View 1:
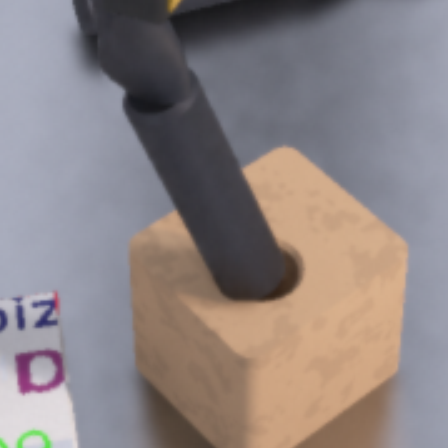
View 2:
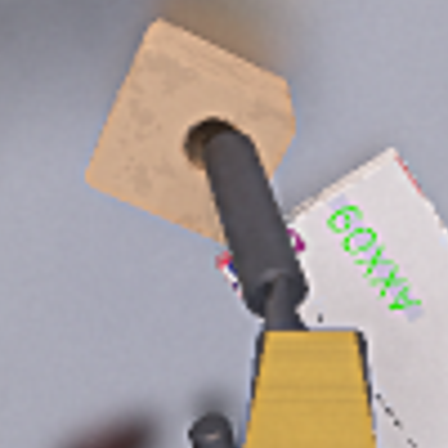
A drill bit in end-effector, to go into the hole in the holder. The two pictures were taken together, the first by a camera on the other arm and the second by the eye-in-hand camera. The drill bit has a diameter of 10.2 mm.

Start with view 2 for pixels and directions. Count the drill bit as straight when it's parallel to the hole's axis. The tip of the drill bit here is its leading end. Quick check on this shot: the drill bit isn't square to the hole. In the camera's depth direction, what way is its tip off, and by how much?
Toward the camera, 14°
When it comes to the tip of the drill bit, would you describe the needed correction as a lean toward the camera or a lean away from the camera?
Away
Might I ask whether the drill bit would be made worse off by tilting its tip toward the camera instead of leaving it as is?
Yes
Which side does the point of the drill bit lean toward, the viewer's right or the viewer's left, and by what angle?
The viewer's left, 11°
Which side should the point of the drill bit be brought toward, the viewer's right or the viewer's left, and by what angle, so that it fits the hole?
The viewer's right, 11°
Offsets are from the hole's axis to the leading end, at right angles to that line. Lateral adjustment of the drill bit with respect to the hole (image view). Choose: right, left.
Left
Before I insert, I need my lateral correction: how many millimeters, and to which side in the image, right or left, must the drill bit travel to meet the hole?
2.7 mm, left
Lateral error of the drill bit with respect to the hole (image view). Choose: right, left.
Right
